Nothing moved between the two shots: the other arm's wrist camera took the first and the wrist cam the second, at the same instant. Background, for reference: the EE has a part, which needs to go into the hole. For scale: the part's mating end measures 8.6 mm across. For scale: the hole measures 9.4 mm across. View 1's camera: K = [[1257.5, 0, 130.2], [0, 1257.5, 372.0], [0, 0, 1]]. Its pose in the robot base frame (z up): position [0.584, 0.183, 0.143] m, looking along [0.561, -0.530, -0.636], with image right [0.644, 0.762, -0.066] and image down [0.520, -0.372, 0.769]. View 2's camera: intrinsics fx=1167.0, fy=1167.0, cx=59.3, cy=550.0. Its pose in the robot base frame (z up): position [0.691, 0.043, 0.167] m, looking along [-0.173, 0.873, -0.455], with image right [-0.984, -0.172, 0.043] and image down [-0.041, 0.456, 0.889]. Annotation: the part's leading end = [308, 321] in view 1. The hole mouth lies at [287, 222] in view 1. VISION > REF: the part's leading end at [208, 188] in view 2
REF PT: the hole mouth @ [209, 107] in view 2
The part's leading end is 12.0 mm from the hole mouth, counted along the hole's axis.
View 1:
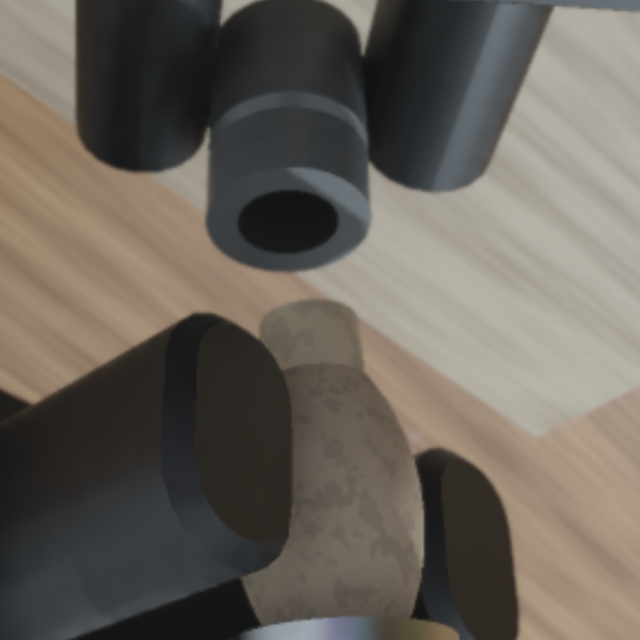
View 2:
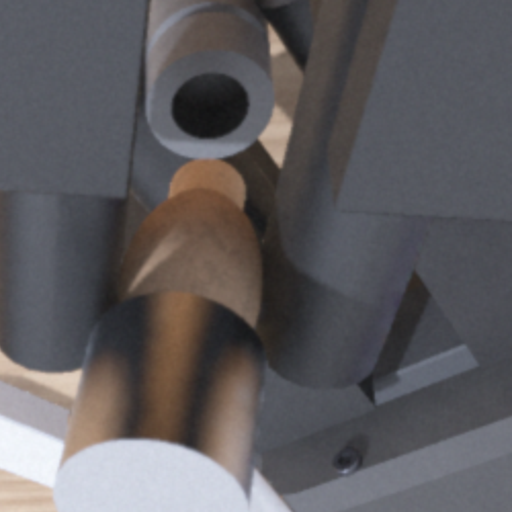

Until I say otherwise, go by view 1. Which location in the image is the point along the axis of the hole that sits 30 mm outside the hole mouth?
[291, 516]
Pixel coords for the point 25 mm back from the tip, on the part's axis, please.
[334, 606]
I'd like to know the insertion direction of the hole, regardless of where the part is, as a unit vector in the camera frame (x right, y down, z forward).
[0.06, -0.84, 0.53]
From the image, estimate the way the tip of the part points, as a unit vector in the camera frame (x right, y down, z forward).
[-0.02, -0.91, 0.42]
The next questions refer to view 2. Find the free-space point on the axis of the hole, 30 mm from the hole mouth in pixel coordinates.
[216, 288]
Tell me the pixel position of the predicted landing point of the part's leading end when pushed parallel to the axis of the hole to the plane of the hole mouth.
[205, 121]
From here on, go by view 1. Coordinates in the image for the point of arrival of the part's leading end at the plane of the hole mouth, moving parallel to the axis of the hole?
[306, 213]
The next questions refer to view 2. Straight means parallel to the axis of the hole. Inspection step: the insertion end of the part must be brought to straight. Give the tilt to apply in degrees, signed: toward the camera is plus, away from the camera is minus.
4.1°
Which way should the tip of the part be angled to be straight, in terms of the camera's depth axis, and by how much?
Toward the camera, 4.1°
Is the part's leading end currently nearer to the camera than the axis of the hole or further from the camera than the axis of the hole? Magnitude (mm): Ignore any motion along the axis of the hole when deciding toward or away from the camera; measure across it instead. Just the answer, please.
further, 2.0 mm
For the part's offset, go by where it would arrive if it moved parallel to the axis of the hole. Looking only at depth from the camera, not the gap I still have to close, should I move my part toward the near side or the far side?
Toward the near side.
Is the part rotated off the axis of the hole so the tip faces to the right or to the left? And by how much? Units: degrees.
right, 7.8°
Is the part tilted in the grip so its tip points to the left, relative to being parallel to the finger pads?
no
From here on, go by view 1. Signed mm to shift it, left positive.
1.7 mm
